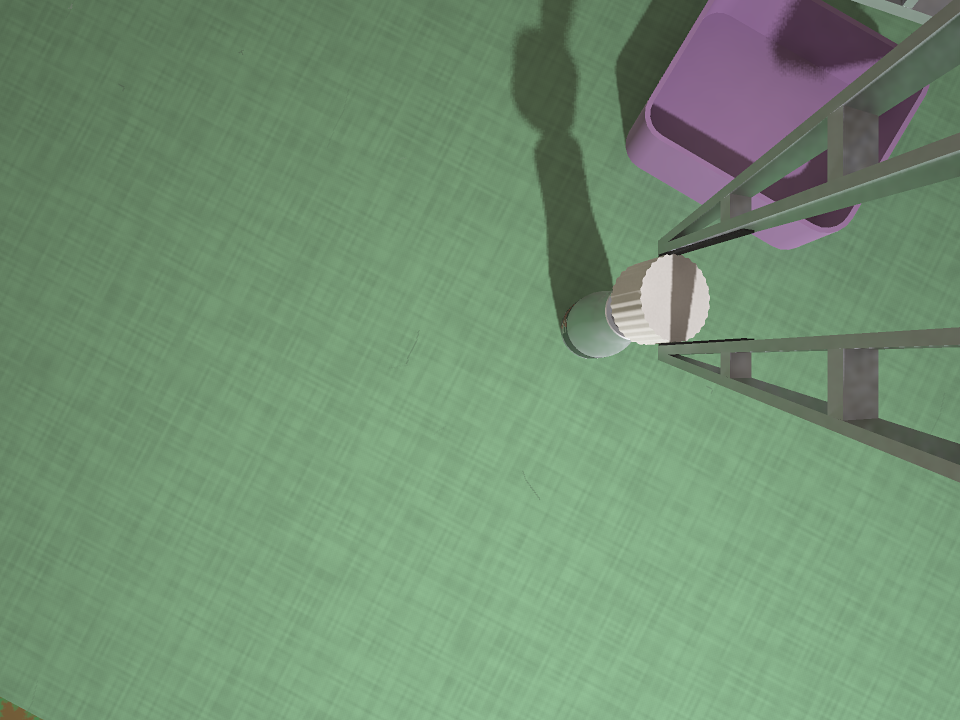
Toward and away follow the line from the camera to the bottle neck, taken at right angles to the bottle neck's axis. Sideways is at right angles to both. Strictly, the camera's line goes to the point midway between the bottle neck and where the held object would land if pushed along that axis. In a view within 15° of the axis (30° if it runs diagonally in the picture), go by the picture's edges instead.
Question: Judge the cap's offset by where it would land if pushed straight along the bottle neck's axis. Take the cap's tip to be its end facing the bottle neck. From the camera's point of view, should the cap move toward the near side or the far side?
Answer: Toward the far side.

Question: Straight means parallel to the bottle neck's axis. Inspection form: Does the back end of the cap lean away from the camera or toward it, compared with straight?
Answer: The back end leans 19° away from the camera.

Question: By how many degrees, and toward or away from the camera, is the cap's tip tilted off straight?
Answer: 19 degrees, toward the camera.

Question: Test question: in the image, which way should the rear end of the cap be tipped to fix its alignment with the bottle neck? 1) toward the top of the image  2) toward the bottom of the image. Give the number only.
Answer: 1
